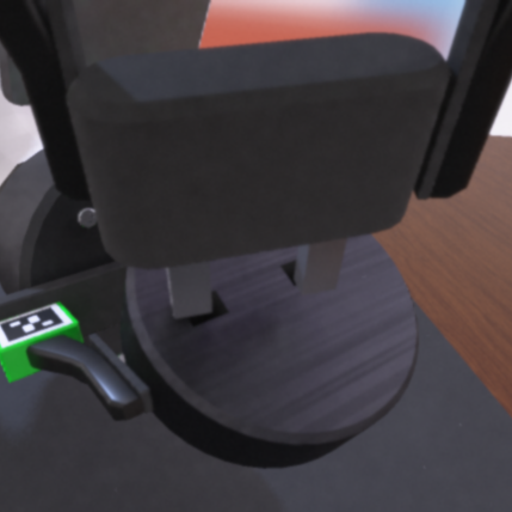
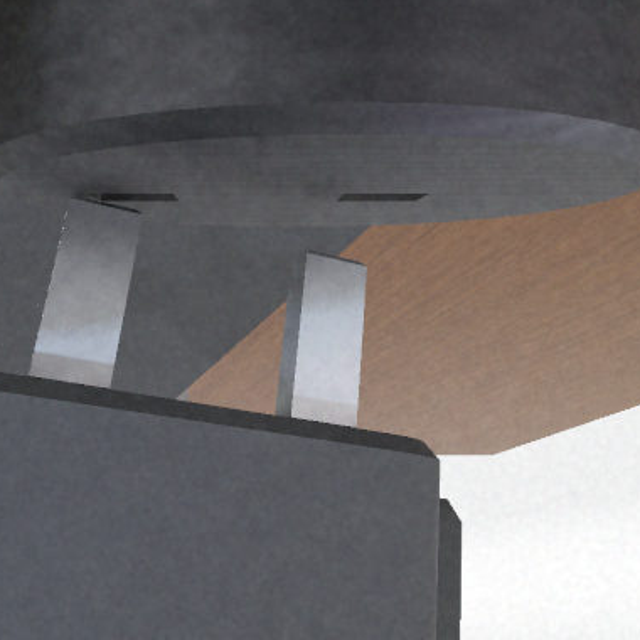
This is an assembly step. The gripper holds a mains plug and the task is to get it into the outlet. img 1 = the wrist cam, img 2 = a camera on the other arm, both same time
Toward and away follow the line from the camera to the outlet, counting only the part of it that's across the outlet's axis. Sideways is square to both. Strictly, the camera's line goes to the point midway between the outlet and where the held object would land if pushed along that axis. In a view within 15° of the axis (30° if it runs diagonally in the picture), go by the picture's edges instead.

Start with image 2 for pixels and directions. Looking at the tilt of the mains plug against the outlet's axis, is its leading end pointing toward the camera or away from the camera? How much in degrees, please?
away, 16°
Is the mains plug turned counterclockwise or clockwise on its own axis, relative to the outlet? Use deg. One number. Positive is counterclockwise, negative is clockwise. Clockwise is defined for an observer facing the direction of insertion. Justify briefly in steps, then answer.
Across its leading end, its midline runs from (69, 200) to (357, 266)
Matched to the outlet, that would run from (73, 218) to (373, 253)
So it's rolled about 19° clockwise
Final answer: -19
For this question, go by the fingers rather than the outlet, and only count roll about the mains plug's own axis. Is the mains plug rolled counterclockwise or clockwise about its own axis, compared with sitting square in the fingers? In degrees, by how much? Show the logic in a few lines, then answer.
Across its leading end, its midline runs from (69, 200) to (357, 266)
Square in the fingers, that would run from (77, 188) to (340, 273)
So it's rolled about 13° counterclockwise
Final answer: counterclockwise, 13°
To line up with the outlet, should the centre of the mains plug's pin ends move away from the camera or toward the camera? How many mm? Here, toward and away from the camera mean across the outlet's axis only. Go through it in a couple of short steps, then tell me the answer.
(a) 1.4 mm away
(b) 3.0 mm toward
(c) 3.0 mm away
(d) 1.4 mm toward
Image 2: leading end at (222, 235), outlet at (258, 197)
Image 1: leading end at (254, 297), outlet at (255, 288)
Let g be the gap along the axis, d the offset away from image 2's camera, and s the offset to the right in image 2
s ≈ -3.3 mm
In image 2 it looks 3.5 mm out along the axis: 0.99 g + 0.13 d = 3.5
In image 1 it looks 0.5 mm across the axis (right is positive): 0.81 d + 0.59 s = 0.5
Solving: g = 3.1 mm, d = 3.0 mm
Final answer: b
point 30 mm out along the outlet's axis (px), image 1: (320, 166)
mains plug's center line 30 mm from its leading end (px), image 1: (262, 138)
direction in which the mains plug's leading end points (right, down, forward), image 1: [0.00, 0.69, 0.72]
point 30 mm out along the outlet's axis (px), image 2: (258, 542)
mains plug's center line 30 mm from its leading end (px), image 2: (170, 591)
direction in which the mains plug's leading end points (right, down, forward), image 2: [0.12, -0.93, 0.34]
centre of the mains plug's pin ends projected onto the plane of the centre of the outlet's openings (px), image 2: (222, 201)
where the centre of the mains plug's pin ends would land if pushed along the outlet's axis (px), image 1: (249, 306)
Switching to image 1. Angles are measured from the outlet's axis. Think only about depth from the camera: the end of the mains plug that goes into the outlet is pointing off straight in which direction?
Toward the camera
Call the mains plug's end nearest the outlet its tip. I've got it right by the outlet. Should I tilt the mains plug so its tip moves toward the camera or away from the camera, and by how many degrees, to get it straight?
Tip away from the camera, 3°
